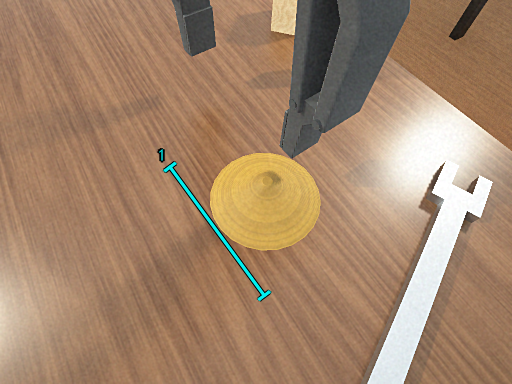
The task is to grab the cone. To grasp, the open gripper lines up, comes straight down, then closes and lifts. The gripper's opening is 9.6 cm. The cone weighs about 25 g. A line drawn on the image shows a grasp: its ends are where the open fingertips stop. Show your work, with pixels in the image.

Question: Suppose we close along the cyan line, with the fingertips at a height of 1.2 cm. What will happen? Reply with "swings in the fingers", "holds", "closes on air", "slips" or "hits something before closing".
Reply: Open fingertips: (170, 167) and (264, 295)
Way in: clear.
Between the pads: nothing. They close 0.9 cm short of it.
Answer: closes on air
